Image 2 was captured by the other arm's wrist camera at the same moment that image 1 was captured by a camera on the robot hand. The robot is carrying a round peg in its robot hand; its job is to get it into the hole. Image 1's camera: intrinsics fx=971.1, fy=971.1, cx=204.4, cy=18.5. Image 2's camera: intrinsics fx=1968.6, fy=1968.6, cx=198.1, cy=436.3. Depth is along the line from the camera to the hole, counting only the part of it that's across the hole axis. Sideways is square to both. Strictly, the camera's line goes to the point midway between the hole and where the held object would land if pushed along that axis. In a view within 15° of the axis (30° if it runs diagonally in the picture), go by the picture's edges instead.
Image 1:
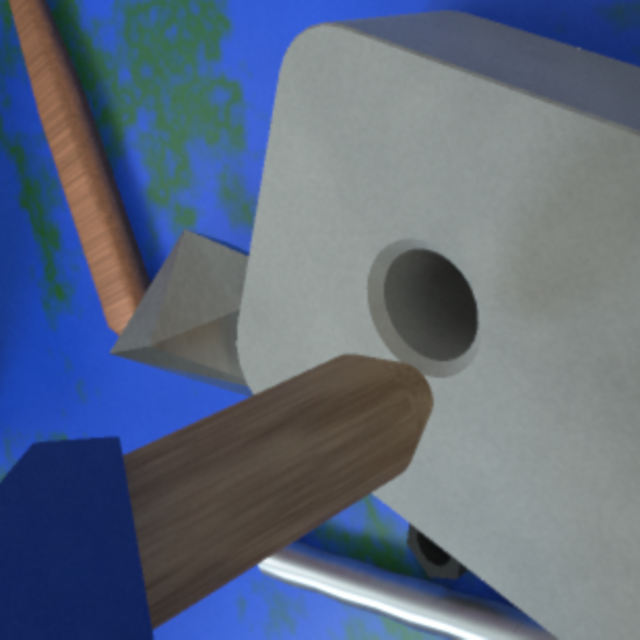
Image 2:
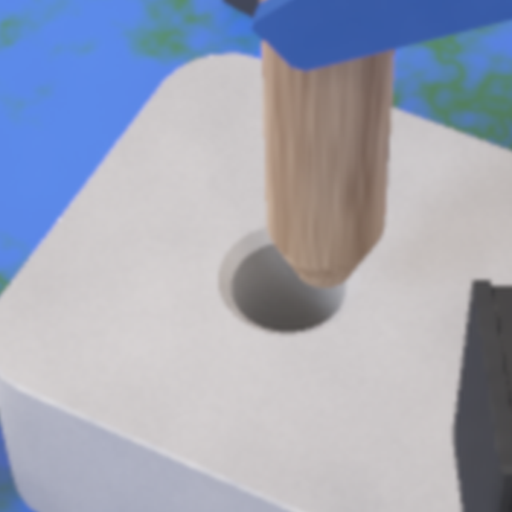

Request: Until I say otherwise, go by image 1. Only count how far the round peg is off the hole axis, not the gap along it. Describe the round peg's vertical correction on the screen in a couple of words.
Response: Move it up

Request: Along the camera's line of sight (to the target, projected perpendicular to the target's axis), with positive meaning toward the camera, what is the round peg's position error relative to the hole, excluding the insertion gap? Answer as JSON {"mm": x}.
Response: {"mm": 1.5}

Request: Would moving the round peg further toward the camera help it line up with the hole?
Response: No
